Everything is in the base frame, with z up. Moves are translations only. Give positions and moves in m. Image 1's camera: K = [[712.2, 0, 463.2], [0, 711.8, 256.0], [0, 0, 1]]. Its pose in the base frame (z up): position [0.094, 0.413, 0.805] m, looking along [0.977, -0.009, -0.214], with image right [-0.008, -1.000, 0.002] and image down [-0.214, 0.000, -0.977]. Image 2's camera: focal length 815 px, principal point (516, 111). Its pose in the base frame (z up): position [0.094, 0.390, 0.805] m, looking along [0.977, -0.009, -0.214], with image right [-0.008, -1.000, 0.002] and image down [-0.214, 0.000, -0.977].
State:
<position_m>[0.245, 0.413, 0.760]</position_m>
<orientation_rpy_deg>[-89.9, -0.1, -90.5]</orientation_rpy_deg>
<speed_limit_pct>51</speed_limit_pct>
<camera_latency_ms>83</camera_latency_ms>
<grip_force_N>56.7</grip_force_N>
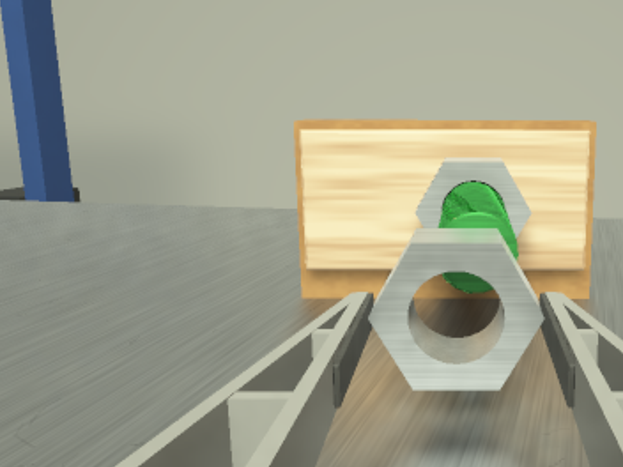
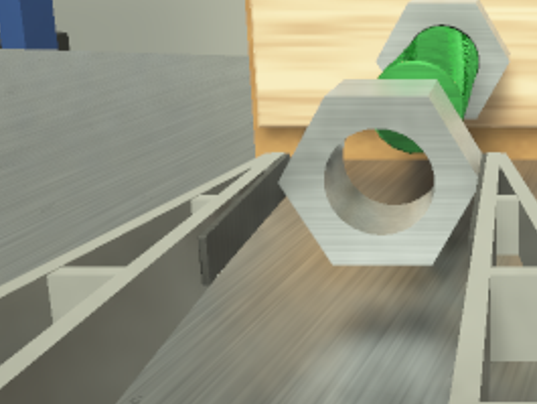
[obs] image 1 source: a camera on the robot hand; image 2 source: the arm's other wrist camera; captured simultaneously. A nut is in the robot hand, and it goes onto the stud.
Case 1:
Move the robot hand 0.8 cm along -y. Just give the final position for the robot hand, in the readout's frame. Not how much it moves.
[0.245, 0.405, 0.760]
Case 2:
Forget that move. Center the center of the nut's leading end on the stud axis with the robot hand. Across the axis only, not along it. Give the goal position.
[0.245, 0.408, 0.770]
